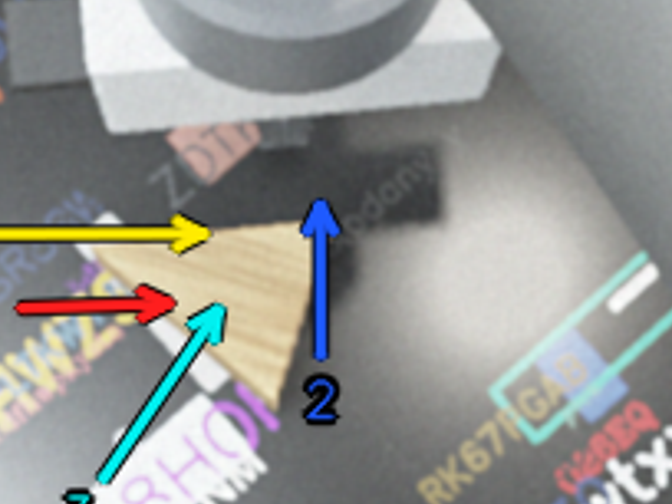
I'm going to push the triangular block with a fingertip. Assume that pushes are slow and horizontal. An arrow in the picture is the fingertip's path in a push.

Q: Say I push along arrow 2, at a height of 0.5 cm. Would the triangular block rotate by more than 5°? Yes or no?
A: Yes
